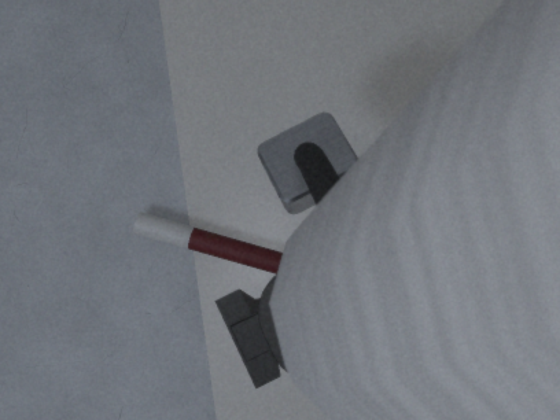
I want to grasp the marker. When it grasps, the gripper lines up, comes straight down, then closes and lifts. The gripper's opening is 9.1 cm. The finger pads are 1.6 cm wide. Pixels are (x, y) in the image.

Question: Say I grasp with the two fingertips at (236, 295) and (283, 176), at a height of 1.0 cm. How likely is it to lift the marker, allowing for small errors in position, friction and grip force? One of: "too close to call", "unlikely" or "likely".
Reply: too close to call
